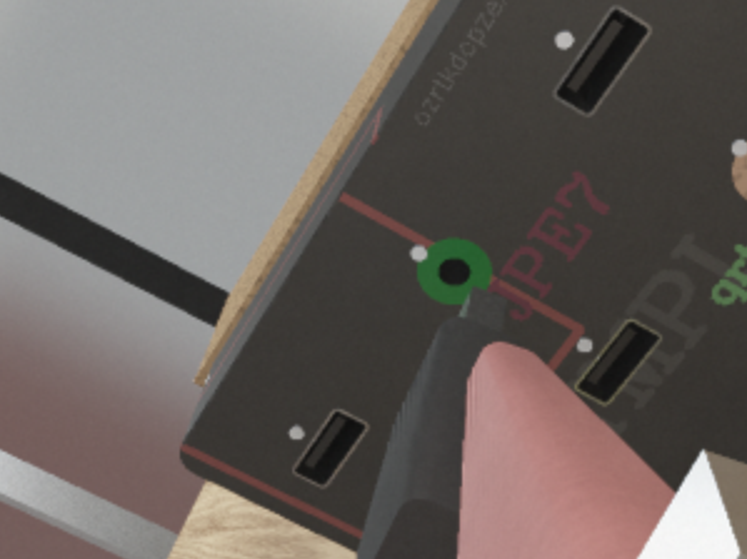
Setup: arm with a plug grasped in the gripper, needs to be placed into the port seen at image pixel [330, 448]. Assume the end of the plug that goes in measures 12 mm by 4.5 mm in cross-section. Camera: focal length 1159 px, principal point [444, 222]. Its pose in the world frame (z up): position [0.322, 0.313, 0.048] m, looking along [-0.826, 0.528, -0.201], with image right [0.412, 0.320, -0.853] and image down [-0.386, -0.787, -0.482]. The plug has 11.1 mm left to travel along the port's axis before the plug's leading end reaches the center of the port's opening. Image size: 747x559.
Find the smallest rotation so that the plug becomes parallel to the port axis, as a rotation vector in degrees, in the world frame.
[3, 2, 5]
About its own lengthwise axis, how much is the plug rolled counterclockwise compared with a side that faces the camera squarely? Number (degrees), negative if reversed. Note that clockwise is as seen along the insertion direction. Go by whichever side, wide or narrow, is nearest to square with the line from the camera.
-12
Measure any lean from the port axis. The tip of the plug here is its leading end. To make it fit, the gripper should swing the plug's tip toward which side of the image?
Left
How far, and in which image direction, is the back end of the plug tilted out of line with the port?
6° to the left
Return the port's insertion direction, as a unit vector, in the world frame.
[-0.57, 0.82, 0.00]
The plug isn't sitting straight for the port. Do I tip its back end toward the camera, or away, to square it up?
Toward
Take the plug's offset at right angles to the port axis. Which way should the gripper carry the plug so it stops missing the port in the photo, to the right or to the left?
It should carry it to the left.
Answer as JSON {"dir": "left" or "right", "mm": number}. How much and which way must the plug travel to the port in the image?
{"dir": "left", "mm": 16.2}
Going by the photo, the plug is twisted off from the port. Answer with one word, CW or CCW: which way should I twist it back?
CW
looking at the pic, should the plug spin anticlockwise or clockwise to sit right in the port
clockwise
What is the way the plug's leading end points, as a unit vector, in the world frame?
[-0.49, 0.87, -0.07]
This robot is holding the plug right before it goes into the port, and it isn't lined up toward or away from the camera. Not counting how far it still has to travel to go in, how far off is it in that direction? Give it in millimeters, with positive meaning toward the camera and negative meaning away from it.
+28.3 mm
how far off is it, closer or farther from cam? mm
closer, 28.3 mm
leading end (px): [471, 329]
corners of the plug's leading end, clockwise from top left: [473, 284], [508, 298], [470, 373], [436, 359]
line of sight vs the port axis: 37°
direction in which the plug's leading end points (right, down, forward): [0.14, -0.46, 0.88]
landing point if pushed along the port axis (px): [472, 285]
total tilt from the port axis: 7°
